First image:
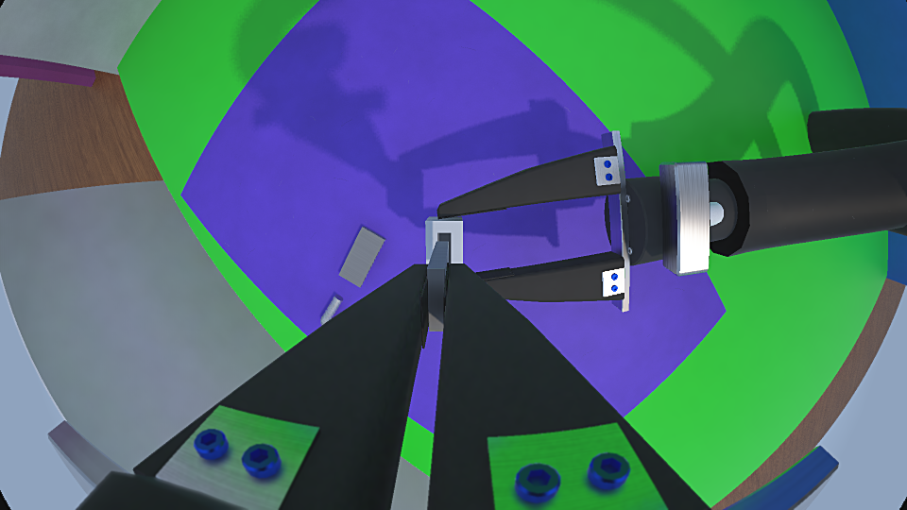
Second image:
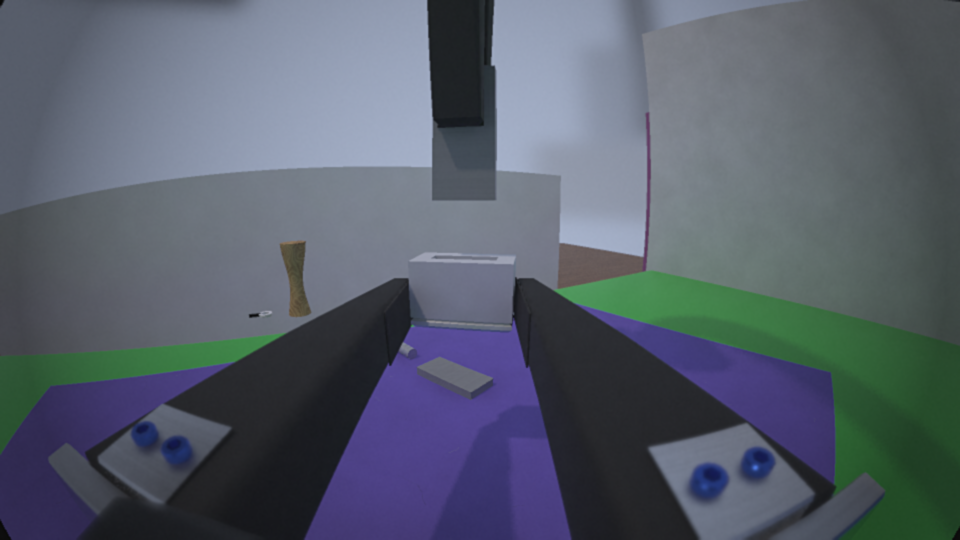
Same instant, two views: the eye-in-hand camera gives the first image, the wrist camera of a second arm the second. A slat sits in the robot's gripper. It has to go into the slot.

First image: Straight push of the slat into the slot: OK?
Yes. It's lined up and straight, so slide it straight in.
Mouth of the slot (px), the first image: [444, 254]
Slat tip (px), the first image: [442, 264]
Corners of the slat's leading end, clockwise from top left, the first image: [436, 241], [448, 241], [449, 286], [437, 286]
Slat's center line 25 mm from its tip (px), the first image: [440, 279]
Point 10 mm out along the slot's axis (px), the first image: [443, 258]
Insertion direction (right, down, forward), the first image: [0.00, -0.20, 0.98]
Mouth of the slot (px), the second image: [464, 257]
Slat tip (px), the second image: [464, 200]
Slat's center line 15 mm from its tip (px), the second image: [464, 160]
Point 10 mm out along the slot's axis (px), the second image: [464, 231]
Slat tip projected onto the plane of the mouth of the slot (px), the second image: [464, 257]
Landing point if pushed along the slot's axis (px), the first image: [444, 254]
